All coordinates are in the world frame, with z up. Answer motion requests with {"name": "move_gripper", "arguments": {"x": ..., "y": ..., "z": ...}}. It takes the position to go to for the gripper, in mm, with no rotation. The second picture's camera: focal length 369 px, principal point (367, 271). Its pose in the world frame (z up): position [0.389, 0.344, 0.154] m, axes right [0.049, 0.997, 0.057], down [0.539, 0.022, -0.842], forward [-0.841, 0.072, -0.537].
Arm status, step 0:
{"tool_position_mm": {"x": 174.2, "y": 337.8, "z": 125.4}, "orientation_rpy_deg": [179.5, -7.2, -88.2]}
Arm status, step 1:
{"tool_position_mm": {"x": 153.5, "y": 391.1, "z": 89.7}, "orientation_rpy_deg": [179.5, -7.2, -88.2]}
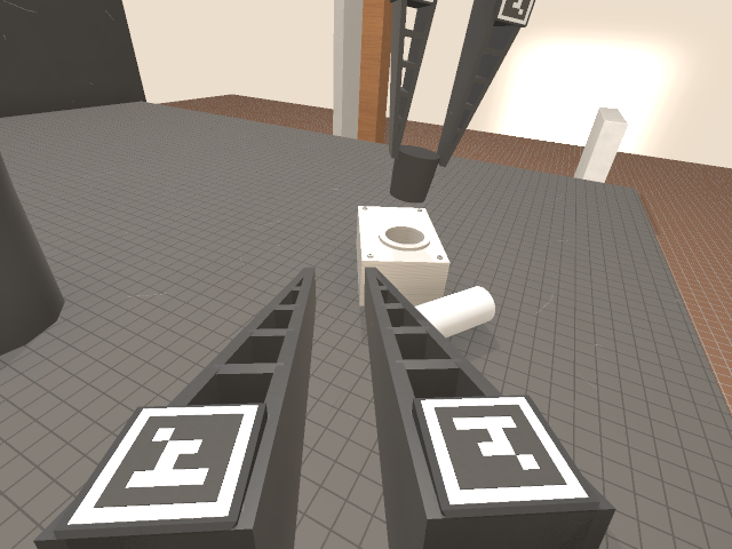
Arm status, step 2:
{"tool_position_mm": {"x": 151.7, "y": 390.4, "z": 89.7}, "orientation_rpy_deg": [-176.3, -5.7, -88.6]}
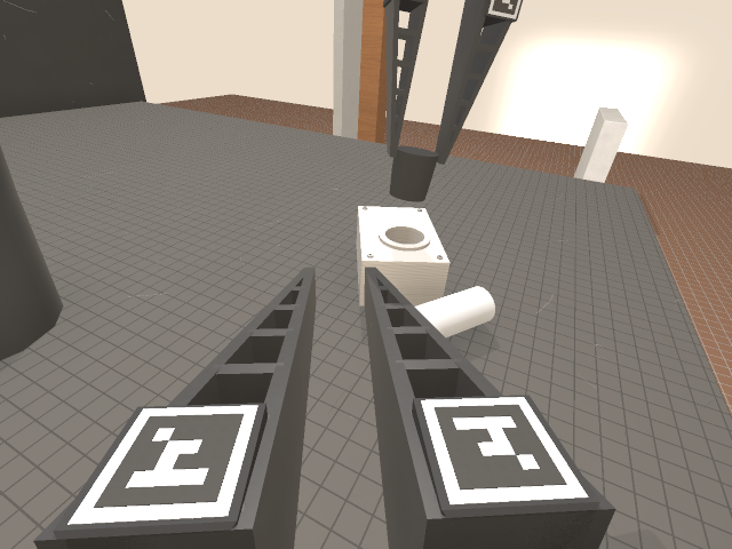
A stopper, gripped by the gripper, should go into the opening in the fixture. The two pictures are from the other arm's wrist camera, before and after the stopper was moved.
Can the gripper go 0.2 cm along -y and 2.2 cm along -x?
{"name": "move_gripper", "arguments": {"x": 129.7, "y": 388.4, "z": 89.7}}
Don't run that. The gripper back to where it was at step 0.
{"name": "move_gripper", "arguments": {"x": 174.2, "y": 337.8, "z": 125.4}}
